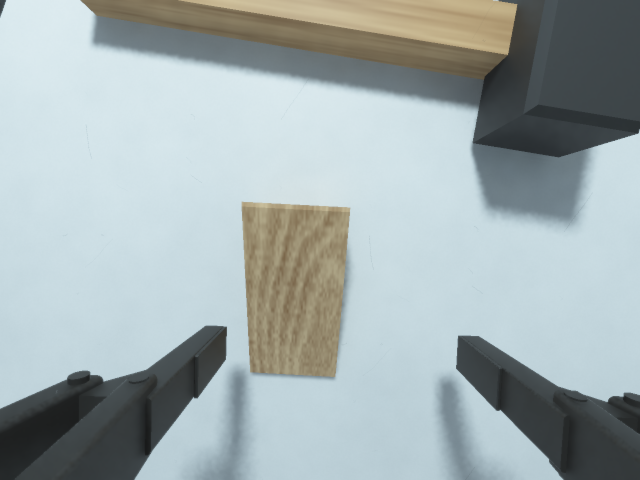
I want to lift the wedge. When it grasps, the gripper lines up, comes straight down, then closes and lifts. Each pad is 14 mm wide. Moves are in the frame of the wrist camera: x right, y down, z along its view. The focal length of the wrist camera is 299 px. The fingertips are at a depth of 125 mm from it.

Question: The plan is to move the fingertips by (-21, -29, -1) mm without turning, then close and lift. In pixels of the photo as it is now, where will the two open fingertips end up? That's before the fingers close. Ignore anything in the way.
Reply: (175, 273) and (406, 282)

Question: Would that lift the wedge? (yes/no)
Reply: no
